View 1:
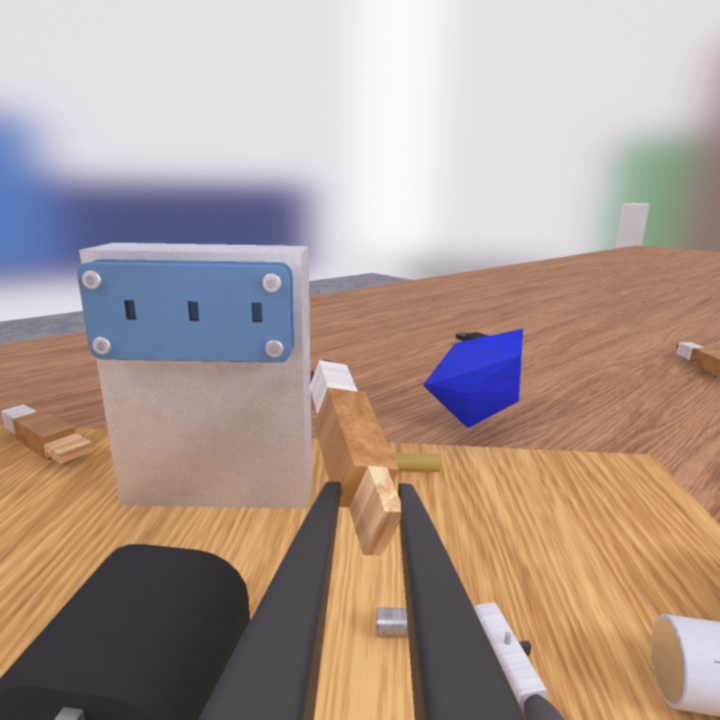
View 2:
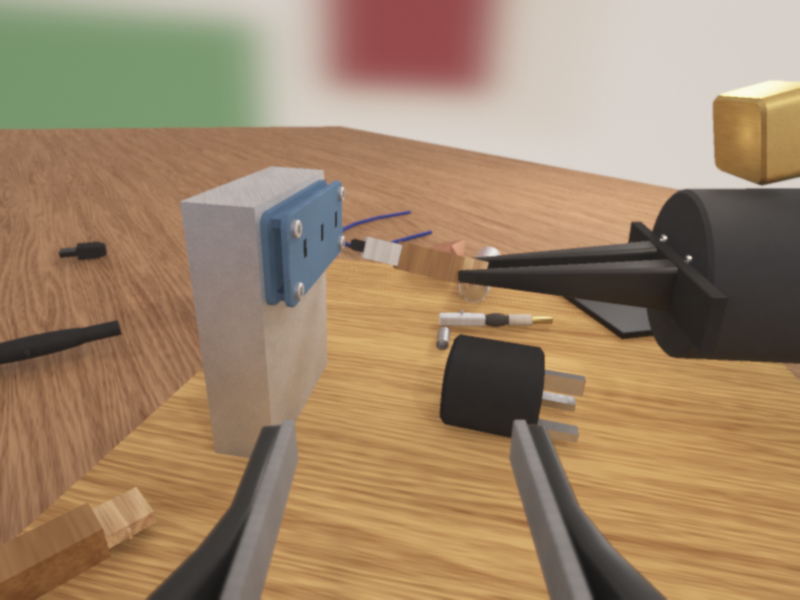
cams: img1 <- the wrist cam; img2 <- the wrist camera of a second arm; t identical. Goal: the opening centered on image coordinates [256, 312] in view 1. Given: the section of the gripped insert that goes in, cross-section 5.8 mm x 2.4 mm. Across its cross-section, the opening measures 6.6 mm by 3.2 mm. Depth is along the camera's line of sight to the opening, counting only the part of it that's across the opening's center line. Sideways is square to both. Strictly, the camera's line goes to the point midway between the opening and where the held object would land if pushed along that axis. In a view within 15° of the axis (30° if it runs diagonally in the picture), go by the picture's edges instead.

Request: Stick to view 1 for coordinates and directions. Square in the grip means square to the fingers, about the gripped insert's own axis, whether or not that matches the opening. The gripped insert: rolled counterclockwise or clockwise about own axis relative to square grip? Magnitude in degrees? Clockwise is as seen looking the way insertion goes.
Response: Clockwise, 19.8 deg
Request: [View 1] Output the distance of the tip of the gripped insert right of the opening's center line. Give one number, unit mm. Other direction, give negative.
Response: 28.2
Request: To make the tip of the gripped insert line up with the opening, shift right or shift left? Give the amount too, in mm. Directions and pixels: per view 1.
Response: Left, 28.2 mm
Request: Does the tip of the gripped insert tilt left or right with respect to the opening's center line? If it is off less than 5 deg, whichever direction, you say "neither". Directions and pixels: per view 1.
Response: Left
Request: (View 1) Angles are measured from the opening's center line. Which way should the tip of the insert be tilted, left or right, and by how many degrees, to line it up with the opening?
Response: Right, 19.7 degrees
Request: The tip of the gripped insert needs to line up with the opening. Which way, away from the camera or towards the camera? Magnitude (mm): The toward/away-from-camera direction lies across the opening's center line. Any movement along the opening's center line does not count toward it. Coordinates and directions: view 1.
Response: Towards, 5.8 mm
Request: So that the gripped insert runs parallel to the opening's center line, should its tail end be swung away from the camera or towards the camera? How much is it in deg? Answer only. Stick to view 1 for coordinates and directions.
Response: Towards, 5.9 deg
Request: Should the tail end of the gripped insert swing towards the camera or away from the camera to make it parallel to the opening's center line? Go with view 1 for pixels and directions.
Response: Towards
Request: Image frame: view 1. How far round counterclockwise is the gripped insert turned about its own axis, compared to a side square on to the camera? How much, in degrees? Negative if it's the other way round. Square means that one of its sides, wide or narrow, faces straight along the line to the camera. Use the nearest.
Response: -33.9
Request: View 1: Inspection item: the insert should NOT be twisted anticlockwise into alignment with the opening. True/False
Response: False
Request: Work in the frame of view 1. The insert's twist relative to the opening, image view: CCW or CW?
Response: CW
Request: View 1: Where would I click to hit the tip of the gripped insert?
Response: (324, 364)
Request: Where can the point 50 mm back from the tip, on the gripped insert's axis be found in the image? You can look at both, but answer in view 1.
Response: (359, 465)
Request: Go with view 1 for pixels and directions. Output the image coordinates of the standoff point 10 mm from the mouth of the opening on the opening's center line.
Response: (250, 319)
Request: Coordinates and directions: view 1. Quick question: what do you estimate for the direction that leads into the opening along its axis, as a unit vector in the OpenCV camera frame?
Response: [0.01, -0.32, 0.95]
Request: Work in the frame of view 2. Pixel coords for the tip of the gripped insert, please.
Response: (350, 243)
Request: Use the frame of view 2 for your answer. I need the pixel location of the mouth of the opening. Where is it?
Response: (336, 219)
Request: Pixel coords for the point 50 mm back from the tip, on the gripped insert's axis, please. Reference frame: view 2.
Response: (444, 265)
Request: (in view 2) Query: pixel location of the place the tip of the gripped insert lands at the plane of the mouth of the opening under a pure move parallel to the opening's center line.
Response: (348, 243)
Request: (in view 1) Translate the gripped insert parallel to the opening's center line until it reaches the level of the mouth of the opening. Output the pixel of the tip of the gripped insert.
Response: (324, 363)
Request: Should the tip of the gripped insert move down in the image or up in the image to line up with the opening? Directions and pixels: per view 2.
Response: Up
